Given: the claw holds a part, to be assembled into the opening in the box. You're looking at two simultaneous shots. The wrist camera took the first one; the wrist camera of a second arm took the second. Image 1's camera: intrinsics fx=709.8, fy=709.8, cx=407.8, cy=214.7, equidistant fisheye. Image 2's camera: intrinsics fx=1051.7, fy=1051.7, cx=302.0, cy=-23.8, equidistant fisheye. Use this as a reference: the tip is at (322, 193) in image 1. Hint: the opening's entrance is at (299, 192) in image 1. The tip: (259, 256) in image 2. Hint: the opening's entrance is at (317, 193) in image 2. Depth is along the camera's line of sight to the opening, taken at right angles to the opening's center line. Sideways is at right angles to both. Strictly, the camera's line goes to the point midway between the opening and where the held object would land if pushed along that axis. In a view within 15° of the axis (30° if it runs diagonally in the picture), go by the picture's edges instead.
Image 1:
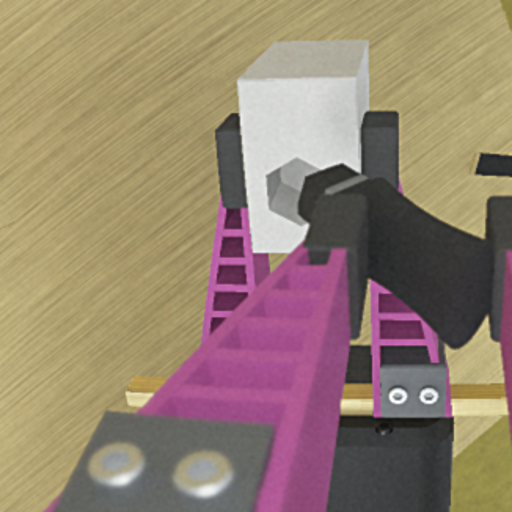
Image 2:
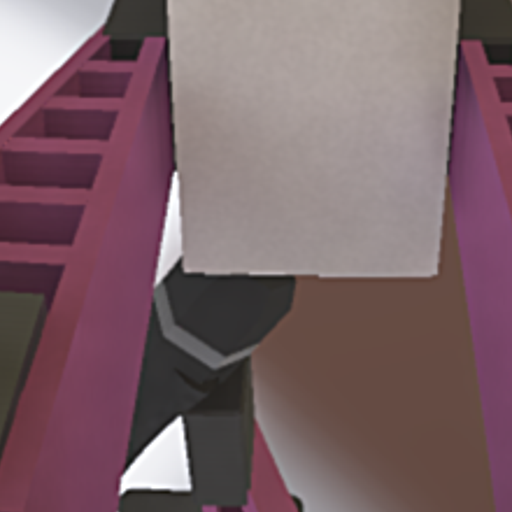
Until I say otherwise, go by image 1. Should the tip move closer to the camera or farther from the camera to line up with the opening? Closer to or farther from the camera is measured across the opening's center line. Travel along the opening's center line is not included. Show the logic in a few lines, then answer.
Image 1: tip at (322, 193), opening at (299, 192)
Image 2: tip at (259, 256), opening at (317, 193)
Let g be the gap along the axis, d the offset away from image 1's camera, and s the offset to the right in image 1
s ≈ 4.8 mm
In image 1 it looks -1.5 mm out along the axis: 0.41 g + 0.91 d - 0.03 s = -1.5
In image 2 it looks 8.1 mm out along the axis: 0.83 g + 0.52 d + 0.2 s = 8.1
Solving: g = 13.3 mm, d = -7.5 mm
Answer: farther
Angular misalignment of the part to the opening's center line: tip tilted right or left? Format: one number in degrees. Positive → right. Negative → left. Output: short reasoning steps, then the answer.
Tip at (322, 193)
30 mm back along its center line: (405, 250)
If it were straight, that would be at (302, 264)
The difference has a component of 95.9 px right
At about 5.99 px/mm, that's 95.9 / 5.99 = 16.0 mm
Its rear end leans asin(16.0 / 30) = 32° that way, so its tip points left
Answer: -32
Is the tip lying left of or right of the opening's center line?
right
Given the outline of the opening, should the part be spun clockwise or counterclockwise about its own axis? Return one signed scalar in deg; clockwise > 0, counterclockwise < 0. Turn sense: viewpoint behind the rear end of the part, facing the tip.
-21
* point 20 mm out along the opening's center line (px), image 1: (284, 231)
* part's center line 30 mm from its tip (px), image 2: (140, 391)
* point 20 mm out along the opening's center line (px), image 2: (315, 325)
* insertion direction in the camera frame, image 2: [0.01, -0.93, -0.38]
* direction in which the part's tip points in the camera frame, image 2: [0.57, -0.76, -0.31]
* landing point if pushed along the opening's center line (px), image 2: (257, 166)
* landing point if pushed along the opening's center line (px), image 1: (329, 169)
